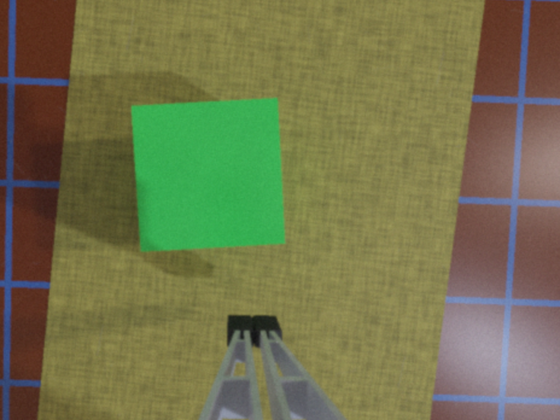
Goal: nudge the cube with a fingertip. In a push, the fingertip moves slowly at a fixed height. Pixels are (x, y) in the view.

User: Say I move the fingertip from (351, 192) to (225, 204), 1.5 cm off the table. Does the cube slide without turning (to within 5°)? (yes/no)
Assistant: no
